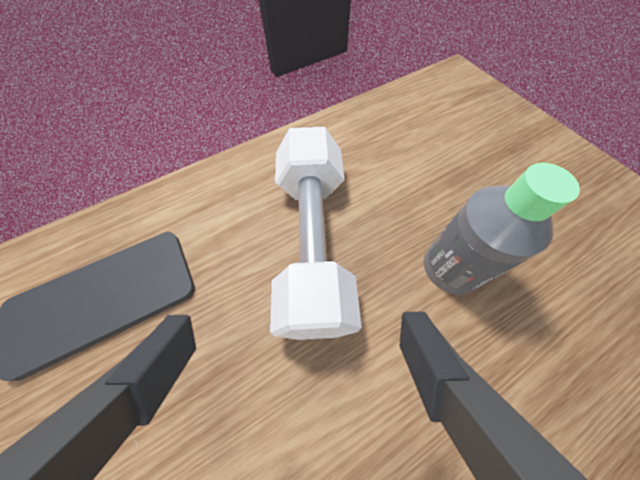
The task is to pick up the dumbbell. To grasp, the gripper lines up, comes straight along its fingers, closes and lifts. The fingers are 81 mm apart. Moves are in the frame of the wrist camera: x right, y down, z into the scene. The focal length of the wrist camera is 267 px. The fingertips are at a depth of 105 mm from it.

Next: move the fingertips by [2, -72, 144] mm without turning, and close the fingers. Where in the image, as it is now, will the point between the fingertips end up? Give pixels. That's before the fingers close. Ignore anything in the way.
[312, 200]

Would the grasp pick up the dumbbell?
No

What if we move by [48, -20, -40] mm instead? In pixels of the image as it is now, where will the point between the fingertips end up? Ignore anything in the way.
[478, 306]

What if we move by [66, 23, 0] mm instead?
[465, 388]

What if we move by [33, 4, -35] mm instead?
[412, 392]

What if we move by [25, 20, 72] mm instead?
[344, 324]
